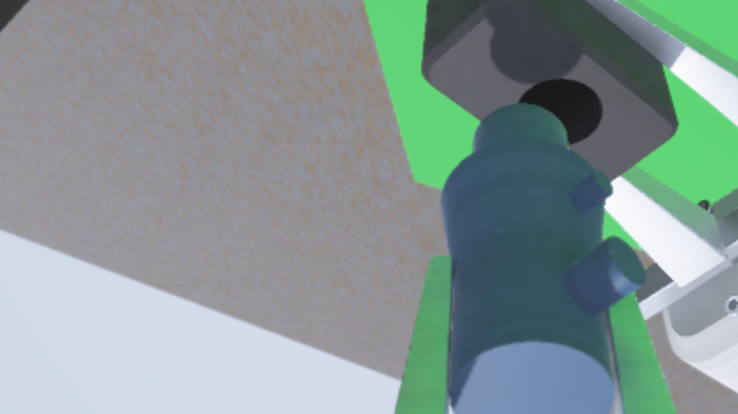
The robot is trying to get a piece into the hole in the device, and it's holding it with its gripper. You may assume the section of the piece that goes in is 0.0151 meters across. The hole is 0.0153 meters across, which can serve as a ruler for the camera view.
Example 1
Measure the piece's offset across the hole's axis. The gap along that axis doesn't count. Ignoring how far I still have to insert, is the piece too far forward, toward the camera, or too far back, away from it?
It's too far forward.
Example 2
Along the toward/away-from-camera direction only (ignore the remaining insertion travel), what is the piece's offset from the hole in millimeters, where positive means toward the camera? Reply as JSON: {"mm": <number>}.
{"mm": 5.7}
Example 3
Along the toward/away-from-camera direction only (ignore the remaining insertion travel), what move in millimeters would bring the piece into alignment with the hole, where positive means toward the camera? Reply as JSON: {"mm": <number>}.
{"mm": -5.7}
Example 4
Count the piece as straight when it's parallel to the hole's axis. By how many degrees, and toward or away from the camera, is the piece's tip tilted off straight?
3 degrees, away from the camera.
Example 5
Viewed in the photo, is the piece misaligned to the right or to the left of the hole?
Left
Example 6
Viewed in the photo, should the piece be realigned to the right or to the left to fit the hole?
Right
